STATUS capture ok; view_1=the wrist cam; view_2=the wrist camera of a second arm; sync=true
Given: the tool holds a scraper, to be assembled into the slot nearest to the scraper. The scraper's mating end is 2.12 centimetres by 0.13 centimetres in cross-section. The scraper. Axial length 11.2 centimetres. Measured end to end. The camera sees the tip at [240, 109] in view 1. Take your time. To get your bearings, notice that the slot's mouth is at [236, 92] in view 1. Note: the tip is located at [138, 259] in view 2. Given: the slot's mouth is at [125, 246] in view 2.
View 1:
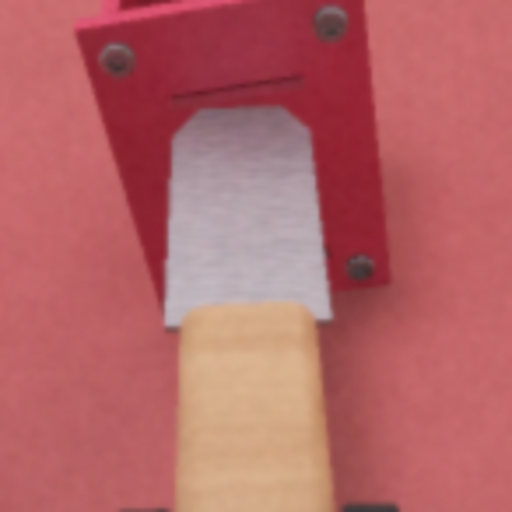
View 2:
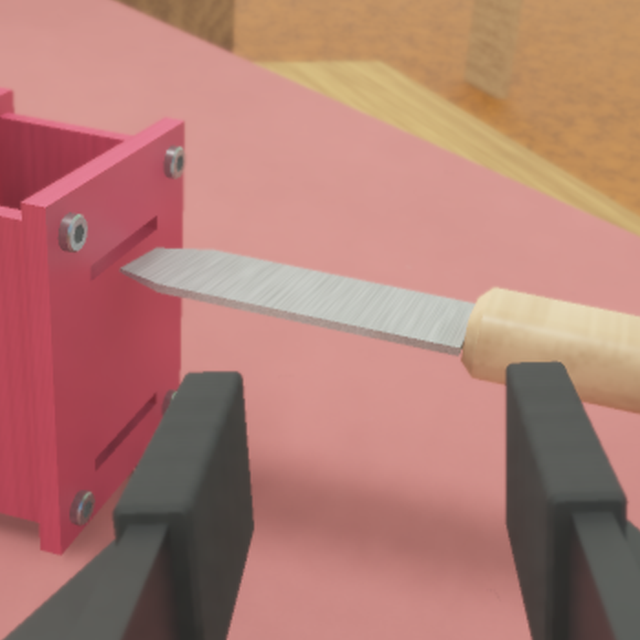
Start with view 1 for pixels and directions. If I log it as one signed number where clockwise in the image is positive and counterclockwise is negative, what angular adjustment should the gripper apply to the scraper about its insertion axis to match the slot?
-8°
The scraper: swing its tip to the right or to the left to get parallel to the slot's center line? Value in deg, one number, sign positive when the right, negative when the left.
1
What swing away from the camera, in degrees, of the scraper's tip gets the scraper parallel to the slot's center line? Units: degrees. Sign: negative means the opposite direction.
0
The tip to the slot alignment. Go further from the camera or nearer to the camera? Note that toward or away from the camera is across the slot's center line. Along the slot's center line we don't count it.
nearer
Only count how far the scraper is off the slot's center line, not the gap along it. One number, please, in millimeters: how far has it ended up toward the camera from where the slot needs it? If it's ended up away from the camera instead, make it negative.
-1.8 mm
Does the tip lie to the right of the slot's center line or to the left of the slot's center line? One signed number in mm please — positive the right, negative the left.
0.7
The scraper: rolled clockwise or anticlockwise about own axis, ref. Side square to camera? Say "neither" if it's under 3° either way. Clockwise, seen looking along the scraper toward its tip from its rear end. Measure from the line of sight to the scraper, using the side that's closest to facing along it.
neither
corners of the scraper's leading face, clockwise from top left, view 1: [200, 109], [280, 105], [280, 109], [200, 113]
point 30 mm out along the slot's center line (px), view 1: [236, 199]
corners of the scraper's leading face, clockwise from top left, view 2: [120, 268], [155, 247], [155, 251], [119, 272]
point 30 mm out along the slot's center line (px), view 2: [310, 284]
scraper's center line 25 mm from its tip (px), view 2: [291, 291]
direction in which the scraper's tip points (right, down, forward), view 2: [-0.97, -0.20, 0.15]
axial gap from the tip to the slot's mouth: 2.0 mm
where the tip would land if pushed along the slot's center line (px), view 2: [126, 257]
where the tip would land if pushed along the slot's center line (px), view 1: [240, 103]
